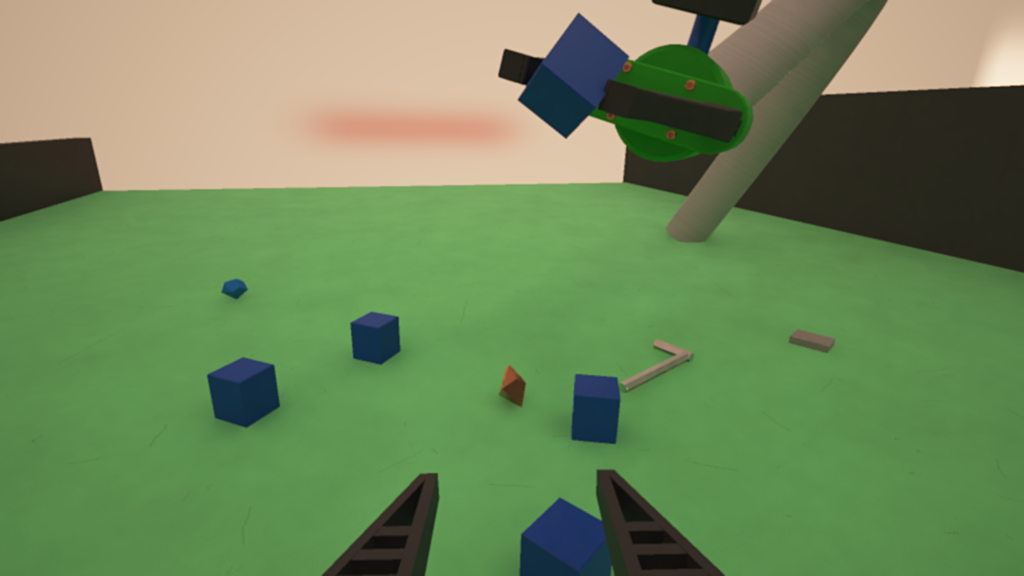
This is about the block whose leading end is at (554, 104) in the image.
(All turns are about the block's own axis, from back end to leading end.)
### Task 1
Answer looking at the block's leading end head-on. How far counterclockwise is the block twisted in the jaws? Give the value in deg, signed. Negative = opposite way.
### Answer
-32

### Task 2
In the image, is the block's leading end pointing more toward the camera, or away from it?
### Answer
toward

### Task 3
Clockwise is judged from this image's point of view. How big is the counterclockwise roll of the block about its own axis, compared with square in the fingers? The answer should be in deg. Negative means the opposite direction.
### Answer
-32

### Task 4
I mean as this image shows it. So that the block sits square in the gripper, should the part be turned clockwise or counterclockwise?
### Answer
counterclockwise

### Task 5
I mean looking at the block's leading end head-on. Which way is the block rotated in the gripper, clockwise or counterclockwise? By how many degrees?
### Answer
32° clockwise
